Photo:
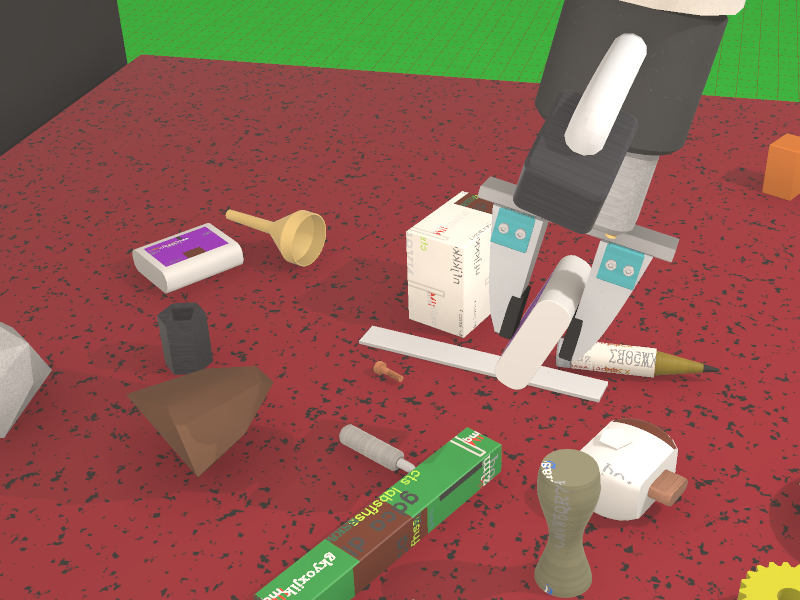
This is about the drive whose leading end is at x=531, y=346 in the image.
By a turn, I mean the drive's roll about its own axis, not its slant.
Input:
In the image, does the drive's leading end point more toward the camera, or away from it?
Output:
toward

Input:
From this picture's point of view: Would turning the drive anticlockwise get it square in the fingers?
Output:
yes
